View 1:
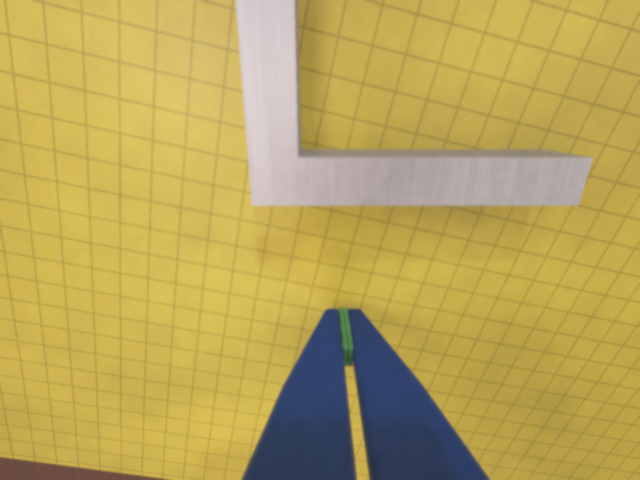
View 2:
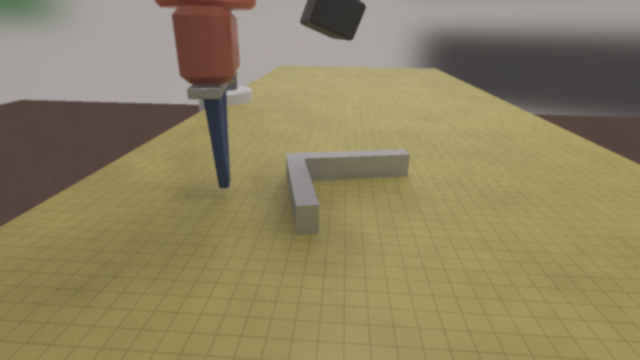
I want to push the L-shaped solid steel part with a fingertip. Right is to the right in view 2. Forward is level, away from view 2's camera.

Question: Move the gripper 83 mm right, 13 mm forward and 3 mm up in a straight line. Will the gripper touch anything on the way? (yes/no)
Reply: yes
